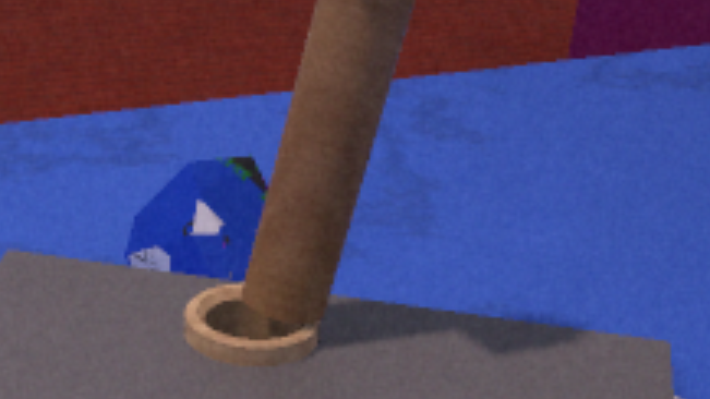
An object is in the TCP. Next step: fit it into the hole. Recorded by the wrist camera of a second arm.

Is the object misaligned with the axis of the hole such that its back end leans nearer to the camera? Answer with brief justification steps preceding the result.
If it were straight, the object would be seen about 63° from end-on
It's seen about 68° from end-on
Its back end leans 68 - 63 = 5° further from the camera, so its tip points nearer to the camera
So: no
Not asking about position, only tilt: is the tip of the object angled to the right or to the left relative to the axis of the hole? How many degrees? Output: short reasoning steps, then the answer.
Tip at (282,304)
30 mm back along its center line: (344,79)
If it were straight, that would be at (301,77)
The difference has a component of 43.2 px to the right
At about 8.36 px/mm, that's 43.2 / 8.36 = 5.2 mm
Its back end leans asin(5.2 / 30) = 10° that way, so its tip points to the left
So: left, 10 degrees
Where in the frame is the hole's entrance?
(252,312)
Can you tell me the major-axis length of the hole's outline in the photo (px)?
95 px
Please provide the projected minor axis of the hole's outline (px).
44 px
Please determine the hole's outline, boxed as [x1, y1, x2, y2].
[205, 291, 300, 335]
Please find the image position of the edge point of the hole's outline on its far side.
(254,291)
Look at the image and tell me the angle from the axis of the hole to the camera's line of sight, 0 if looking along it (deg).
63 degrees
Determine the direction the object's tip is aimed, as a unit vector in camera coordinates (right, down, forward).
[-0.24, 0.83, 0.51]
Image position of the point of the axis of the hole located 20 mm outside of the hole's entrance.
(263,166)
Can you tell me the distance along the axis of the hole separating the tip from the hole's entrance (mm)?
1.2 mm
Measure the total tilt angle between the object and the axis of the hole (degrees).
11 degrees
